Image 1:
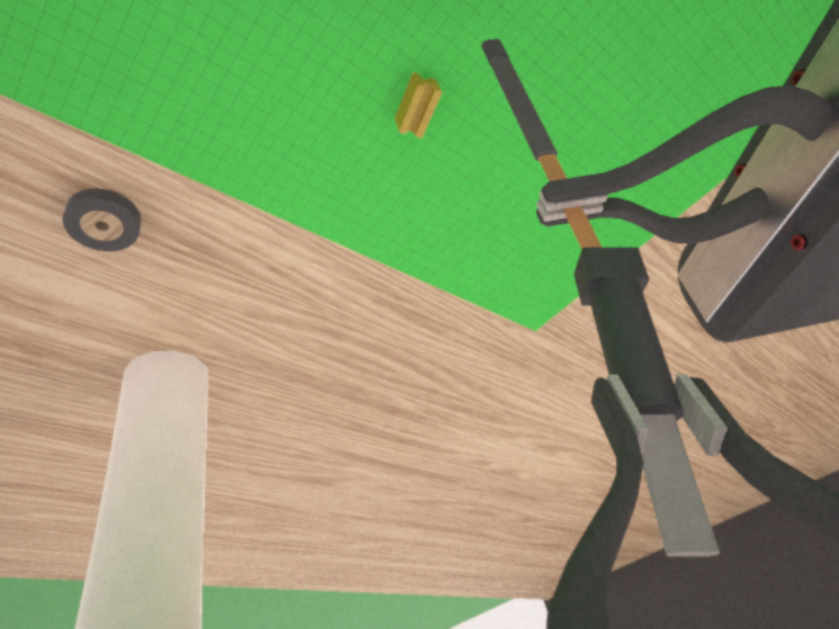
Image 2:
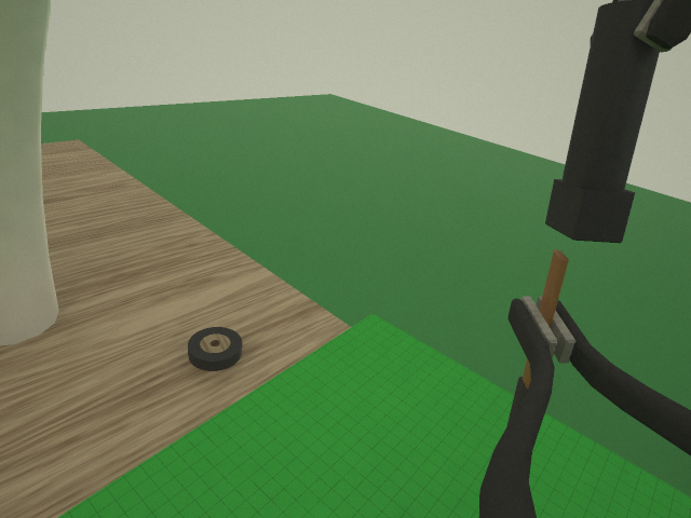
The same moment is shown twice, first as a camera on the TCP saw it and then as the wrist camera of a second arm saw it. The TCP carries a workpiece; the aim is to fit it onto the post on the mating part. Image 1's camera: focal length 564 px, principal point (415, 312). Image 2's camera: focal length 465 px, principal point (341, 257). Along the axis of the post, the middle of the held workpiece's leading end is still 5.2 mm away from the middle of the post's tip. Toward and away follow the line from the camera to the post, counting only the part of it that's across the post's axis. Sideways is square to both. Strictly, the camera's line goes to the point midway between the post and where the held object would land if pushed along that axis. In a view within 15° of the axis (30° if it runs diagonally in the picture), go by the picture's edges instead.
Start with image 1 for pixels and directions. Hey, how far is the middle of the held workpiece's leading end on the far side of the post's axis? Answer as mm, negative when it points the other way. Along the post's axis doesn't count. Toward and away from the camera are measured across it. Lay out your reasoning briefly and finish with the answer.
Image 1: leading end at (604, 260), post at (594, 253)
Image 2: leading end at (581, 233), post at (561, 255)
Let g be the gap along the axis, d the offset away from image 1's camera, and s the offset to the right in image 1
s ≈ 1.4 mm
In image 1 it looks 2.9 mm out along the axis: 0.84 g + 0.55 d = 2.9
In image 2 it looks 5.4 mm out along the axis: 0.9 g - 0.37 d - 0.22 s = 5.4
Solving: g = 5.2 mm, d = -2.7 mm
Answer: -2.7
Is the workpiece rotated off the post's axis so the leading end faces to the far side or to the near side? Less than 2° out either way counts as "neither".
Far side
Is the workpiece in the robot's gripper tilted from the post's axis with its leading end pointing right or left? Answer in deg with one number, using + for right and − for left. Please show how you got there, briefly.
Leading end at (604, 260)
50 mm back along its center line: (661, 450)
If it were straight, that would be at (701, 452)
The difference has a component of 34.1 px left
At about 5.41 px/mm, that's 34.1 / 5.41 = 6.3 mm
Its back end leans asin(6.3 / 50) = 7° that way, so its leading end points right
Answer: 7
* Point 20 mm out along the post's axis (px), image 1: (625, 316)
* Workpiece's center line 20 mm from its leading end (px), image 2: (603, 136)
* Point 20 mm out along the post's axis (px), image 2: (584, 165)
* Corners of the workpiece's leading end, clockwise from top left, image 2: (543, 223), (588, 226), (623, 243), (572, 240)
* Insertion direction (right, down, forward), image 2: [0.00, 0.88, 0.48]
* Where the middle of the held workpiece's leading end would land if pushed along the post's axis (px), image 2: (575, 254)
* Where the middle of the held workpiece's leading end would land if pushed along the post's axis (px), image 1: (597, 245)
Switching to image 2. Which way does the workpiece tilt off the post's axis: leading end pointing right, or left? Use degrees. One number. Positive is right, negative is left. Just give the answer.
2
